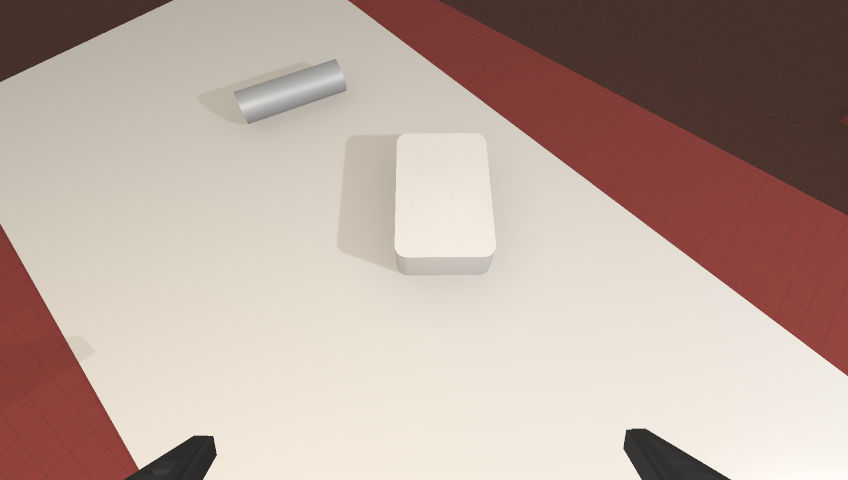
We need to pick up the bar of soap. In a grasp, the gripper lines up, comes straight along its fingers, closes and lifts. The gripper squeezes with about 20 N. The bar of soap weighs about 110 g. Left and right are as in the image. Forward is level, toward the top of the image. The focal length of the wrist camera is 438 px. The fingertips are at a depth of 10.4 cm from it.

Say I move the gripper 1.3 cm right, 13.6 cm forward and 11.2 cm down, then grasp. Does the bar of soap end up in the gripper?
Yes

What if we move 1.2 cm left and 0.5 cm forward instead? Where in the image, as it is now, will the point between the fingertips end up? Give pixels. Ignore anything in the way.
[369, 418]

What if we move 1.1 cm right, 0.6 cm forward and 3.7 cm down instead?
[455, 427]

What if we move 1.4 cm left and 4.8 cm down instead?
[379, 447]

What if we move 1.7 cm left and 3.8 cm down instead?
[367, 447]
